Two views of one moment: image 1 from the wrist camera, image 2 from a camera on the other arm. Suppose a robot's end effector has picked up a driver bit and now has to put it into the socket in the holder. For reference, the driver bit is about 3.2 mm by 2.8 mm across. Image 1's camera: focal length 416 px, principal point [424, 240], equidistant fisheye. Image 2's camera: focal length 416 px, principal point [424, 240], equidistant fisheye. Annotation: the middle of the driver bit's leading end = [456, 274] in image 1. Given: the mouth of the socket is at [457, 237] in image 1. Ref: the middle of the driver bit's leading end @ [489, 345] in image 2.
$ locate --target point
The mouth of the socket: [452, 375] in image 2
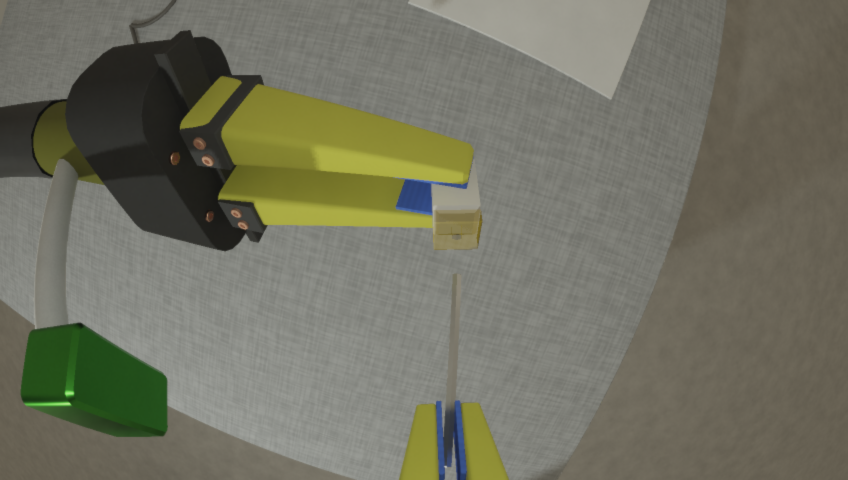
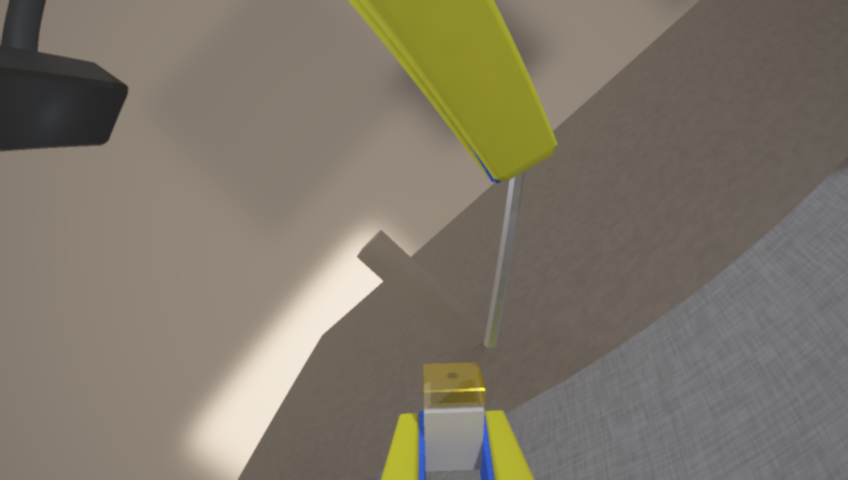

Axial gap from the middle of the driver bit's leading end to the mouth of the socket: 8.1 mm
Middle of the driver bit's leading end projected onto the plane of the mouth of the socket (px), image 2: [488, 373]
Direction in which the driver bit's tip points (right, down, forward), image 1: [0.07, -0.89, 0.46]
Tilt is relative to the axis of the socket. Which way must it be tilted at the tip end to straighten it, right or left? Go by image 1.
left
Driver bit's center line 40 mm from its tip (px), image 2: [515, 184]
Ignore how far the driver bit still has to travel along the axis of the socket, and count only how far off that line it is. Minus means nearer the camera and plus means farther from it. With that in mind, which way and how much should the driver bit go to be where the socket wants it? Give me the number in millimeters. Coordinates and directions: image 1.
-9.2 mm
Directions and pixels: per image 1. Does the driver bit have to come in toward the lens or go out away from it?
in
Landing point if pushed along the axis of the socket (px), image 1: [455, 253]
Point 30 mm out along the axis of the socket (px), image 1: [462, 327]
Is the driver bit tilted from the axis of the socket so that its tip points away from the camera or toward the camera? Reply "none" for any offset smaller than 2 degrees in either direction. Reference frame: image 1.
Toward
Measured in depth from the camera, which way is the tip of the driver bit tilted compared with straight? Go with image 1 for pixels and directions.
Toward the camera
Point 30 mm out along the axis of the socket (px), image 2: [452, 261]
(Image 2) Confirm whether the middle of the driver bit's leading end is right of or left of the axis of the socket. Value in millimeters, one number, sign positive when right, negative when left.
9.2
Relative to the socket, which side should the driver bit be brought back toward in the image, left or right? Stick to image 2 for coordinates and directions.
Left
